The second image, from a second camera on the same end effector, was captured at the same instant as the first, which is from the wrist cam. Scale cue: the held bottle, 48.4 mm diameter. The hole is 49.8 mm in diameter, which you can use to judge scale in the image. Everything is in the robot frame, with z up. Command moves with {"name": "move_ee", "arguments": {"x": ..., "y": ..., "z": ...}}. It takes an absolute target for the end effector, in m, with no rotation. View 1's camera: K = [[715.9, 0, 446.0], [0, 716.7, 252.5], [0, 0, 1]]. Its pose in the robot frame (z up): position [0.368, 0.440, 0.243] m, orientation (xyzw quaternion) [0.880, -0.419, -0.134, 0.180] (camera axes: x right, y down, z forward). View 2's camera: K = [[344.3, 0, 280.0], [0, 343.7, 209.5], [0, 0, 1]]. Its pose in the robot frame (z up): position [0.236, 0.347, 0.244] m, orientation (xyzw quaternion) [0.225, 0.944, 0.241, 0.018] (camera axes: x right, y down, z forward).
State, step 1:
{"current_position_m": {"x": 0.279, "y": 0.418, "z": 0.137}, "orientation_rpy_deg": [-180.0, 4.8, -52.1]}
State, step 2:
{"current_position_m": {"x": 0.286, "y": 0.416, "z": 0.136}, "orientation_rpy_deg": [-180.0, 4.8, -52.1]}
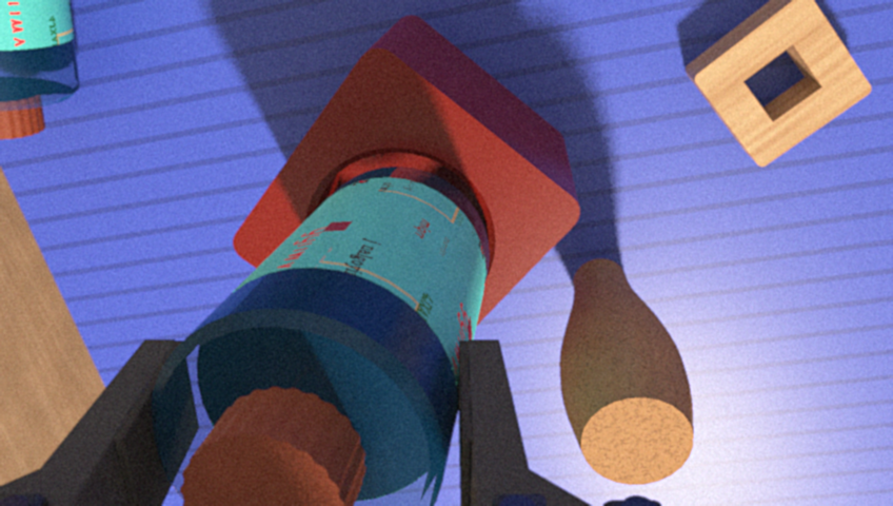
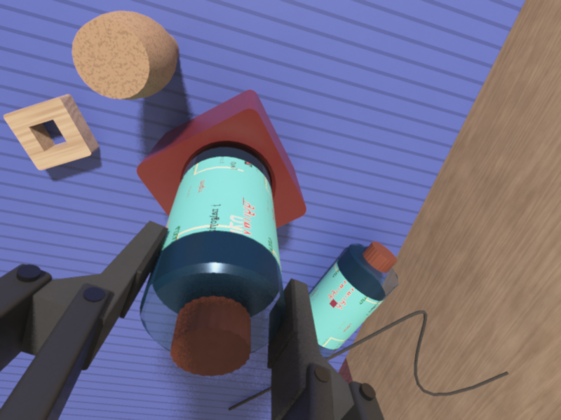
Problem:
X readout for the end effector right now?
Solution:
0.286

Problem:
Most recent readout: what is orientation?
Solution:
[-180.0, 4.8, -52.1]
